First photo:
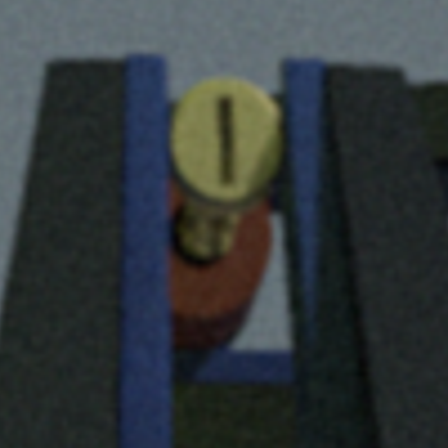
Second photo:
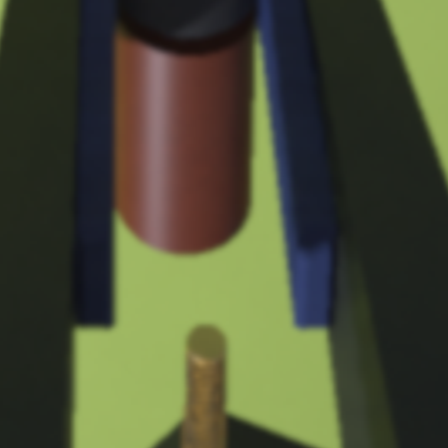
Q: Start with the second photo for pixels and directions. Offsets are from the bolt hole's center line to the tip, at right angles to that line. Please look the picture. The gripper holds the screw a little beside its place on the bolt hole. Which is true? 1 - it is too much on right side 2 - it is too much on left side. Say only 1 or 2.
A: 1
